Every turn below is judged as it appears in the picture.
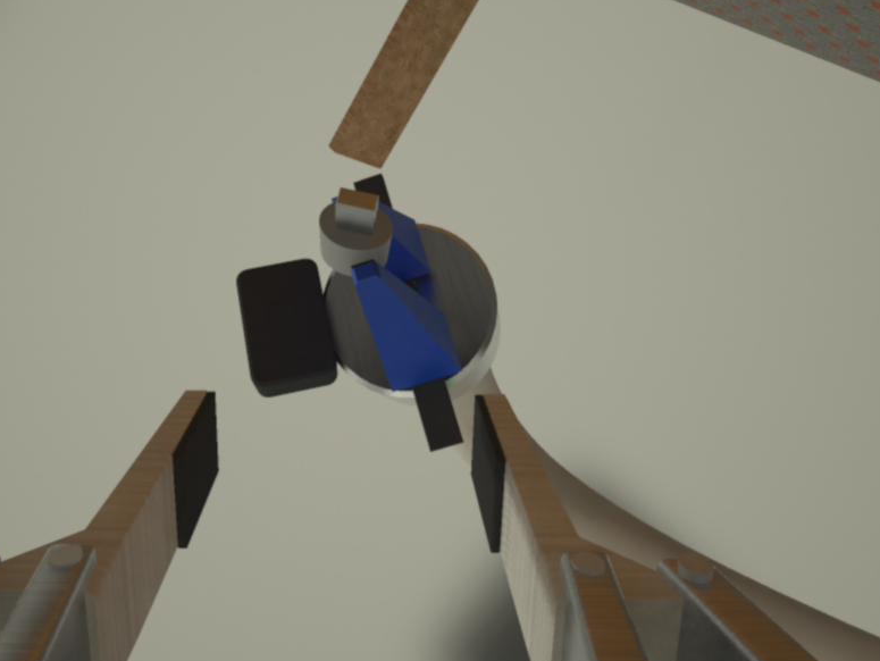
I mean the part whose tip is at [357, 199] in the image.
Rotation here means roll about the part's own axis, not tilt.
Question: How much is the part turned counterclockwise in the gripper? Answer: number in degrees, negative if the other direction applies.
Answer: -28
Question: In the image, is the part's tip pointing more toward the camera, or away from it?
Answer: Toward
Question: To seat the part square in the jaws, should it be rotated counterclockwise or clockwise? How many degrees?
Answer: Counterclockwise, 28 degrees
